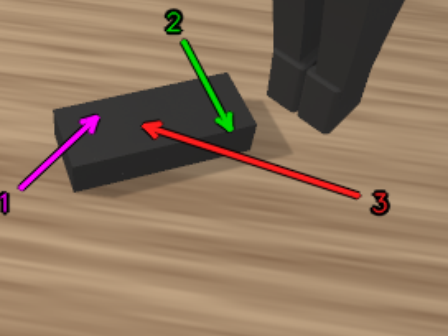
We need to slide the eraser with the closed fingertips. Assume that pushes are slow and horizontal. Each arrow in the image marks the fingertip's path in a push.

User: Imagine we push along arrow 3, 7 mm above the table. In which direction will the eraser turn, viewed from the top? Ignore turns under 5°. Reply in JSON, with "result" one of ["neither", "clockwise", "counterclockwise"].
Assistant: {"result": "counterclockwise"}
